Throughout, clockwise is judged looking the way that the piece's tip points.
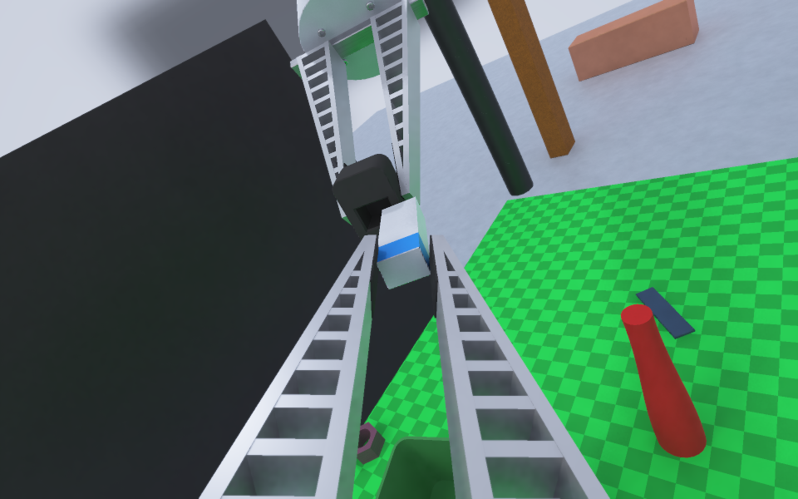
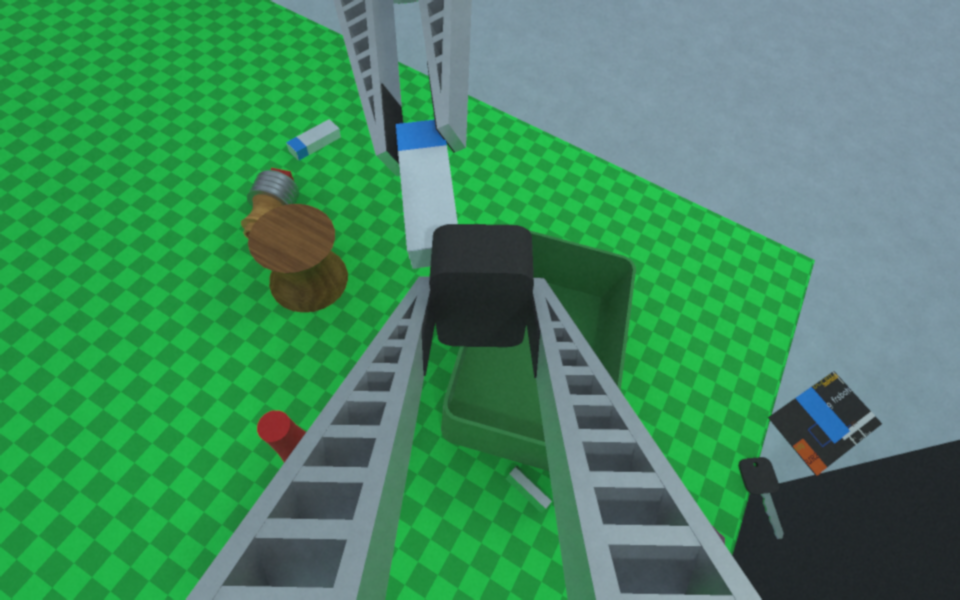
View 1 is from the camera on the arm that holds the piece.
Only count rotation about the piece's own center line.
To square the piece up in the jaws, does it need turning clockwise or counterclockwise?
Clockwise
